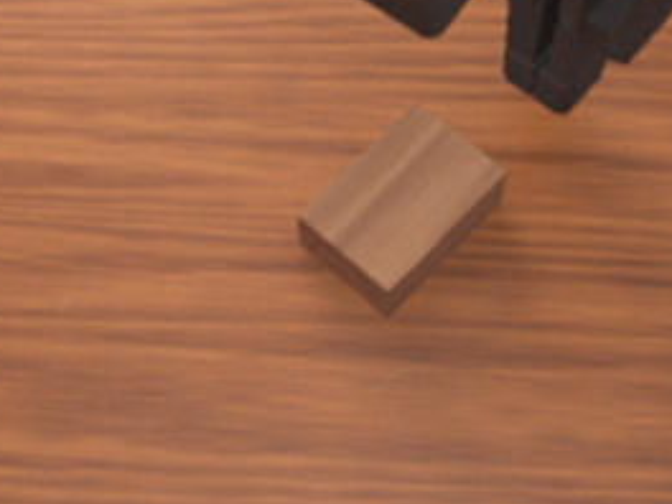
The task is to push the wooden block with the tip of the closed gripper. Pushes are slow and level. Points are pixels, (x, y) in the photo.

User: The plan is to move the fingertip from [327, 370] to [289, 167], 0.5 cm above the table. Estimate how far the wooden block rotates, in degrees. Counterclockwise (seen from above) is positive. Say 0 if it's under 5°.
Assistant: -33

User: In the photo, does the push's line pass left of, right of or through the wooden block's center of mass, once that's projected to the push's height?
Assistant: Left of it

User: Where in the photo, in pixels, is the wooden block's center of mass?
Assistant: [402, 208]
